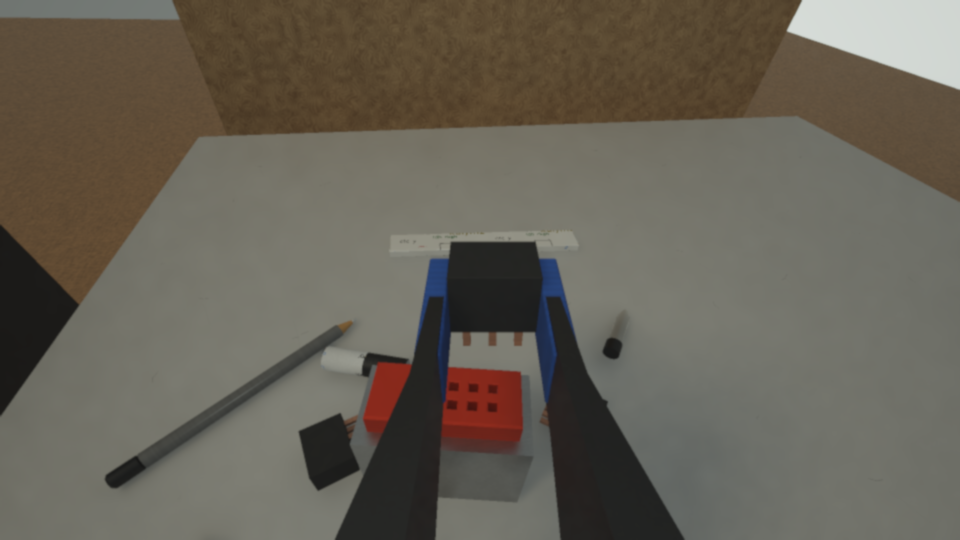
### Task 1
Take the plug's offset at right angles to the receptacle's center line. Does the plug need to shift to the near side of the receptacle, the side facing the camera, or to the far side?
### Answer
far
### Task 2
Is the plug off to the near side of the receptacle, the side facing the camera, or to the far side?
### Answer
near
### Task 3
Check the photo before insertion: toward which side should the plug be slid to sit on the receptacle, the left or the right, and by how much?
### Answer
The left, 5 mm
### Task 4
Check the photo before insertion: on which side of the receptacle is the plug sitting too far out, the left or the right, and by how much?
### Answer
The right, 5 mm
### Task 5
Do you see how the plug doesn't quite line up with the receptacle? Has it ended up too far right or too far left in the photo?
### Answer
It's ended up too far right.
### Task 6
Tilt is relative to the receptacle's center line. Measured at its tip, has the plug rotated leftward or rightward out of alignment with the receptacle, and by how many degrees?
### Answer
Rightward, 3°
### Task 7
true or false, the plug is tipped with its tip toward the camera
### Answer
true
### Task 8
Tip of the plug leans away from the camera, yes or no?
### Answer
No
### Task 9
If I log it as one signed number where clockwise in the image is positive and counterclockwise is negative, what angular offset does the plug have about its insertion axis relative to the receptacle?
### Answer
-2°
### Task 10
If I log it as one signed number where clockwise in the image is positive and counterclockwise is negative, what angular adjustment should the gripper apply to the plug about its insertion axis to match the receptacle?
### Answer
2°
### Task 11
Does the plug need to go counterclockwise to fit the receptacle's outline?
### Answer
No
